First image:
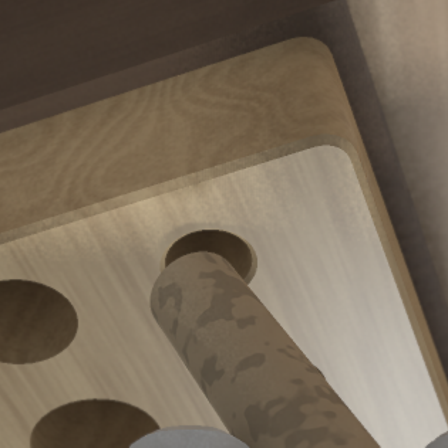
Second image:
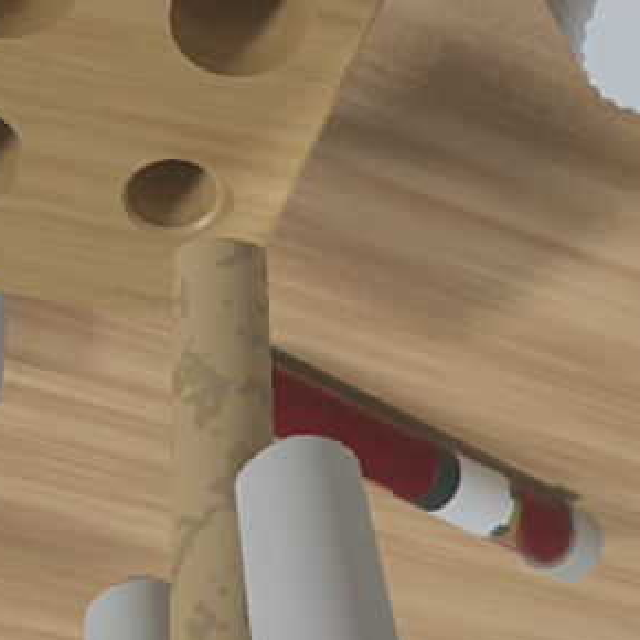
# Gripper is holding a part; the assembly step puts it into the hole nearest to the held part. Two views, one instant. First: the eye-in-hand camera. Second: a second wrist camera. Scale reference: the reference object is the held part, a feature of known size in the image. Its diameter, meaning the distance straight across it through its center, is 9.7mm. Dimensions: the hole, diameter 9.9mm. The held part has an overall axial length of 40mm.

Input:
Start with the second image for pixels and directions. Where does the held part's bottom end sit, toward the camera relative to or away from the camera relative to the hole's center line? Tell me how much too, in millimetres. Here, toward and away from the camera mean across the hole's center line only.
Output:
away, 1.1 mm
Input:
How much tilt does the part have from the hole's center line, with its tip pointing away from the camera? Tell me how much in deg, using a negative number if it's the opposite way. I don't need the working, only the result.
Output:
-22
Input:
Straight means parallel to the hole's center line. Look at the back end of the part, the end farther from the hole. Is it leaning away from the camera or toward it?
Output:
Away
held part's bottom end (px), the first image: [193, 292]
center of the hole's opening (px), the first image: [208, 265]
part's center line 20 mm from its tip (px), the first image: [275, 404]
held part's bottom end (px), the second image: [219, 257]
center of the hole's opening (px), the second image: [172, 198]
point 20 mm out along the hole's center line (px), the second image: [179, 337]
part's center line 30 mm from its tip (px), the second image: [224, 561]
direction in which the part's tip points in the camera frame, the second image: [0.03, -0.90, 0.42]
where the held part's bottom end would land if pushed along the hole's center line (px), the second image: [214, 202]
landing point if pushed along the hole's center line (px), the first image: [190, 238]
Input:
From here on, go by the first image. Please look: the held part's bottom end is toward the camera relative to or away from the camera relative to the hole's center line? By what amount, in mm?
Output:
toward, 4.3 mm
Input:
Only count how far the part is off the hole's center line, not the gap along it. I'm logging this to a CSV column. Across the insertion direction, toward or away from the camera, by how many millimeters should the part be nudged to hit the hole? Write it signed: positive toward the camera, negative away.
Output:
-4.3
